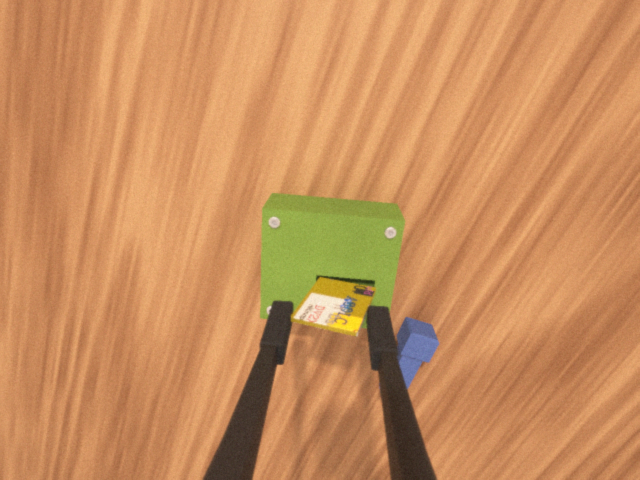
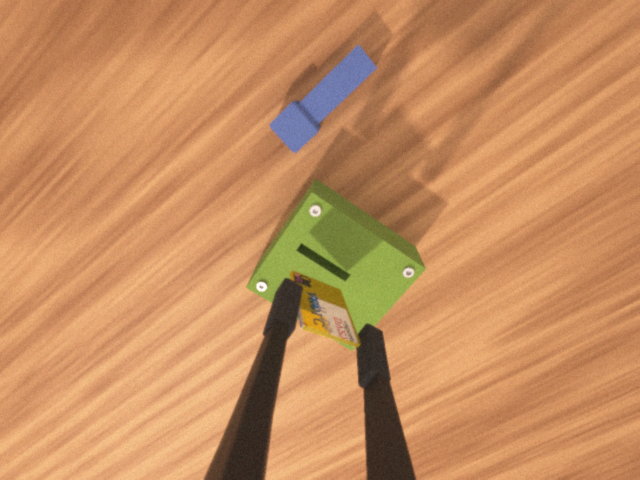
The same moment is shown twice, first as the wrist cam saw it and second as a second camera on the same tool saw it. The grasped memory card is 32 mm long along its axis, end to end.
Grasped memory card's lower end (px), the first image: [347, 284]
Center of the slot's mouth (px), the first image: [345, 282]
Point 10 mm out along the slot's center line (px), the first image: [345, 293]
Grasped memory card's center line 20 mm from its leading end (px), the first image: [333, 308]
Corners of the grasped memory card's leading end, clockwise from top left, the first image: [319, 276], [376, 287], [375, 291], [319, 281]
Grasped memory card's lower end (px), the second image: [315, 281]
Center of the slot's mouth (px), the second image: [323, 262]
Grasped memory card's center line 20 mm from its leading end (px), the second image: [325, 313]
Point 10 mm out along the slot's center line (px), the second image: [322, 273]
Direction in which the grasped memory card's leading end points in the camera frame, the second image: [-0.18, -0.50, 0.85]
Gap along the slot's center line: 10.5 mm
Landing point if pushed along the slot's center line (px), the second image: [317, 270]
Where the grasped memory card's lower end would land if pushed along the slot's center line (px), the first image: [346, 272]
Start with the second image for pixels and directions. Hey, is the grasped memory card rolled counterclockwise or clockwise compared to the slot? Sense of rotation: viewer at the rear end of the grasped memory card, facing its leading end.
Counterclockwise
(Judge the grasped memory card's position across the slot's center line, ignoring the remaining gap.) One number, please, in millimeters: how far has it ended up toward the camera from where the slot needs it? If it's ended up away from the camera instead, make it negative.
-4.0 mm
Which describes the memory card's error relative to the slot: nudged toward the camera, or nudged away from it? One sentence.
It's nudged away from the camera.
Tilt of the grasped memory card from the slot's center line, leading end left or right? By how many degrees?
14 degrees left
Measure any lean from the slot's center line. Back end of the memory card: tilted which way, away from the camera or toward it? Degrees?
Away from the camera, 7°
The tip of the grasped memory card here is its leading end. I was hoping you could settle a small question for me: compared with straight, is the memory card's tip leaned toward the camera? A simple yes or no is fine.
Yes
